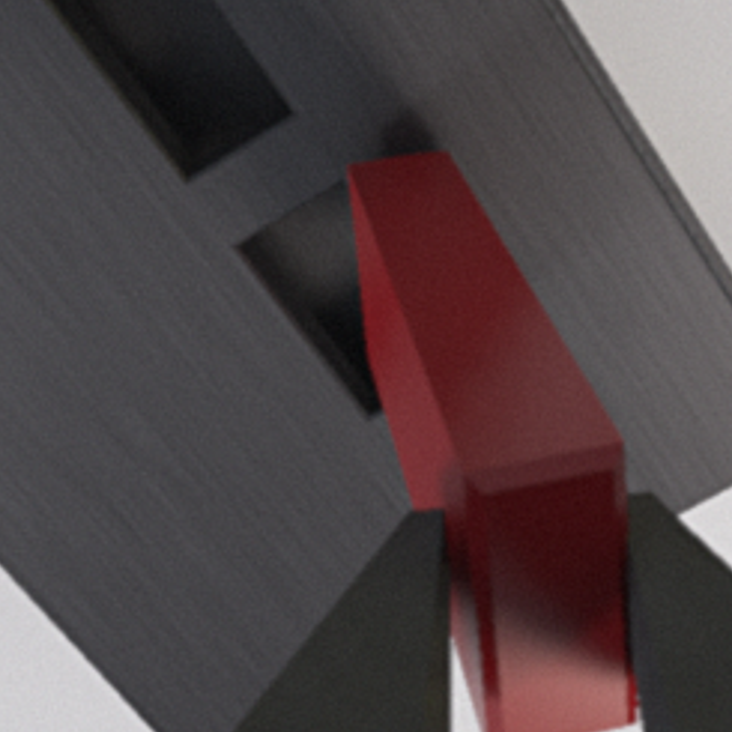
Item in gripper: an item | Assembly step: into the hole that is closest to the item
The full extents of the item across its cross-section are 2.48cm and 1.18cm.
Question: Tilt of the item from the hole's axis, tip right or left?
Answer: left

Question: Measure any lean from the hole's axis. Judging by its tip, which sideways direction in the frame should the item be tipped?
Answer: Right

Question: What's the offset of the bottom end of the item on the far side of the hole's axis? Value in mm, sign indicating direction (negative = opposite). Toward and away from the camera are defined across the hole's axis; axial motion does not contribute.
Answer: -8.6

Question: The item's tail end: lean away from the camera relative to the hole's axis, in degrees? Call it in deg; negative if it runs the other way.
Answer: -4

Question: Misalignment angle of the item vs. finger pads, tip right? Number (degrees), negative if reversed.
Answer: -12

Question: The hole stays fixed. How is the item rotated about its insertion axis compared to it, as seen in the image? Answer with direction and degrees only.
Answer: clockwise 28 degrees
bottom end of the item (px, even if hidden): (406, 251)
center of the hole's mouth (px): (356, 304)
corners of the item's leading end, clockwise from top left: (357, 169), (436, 158), (452, 329), (376, 342)
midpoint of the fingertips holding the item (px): (533, 536)
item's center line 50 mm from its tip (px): (497, 469)
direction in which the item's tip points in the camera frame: [-0.25, -0.28, 0.93]
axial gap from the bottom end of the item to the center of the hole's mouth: 1.5 mm
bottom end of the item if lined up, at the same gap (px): (355, 310)
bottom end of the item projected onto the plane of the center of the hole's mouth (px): (406, 246)
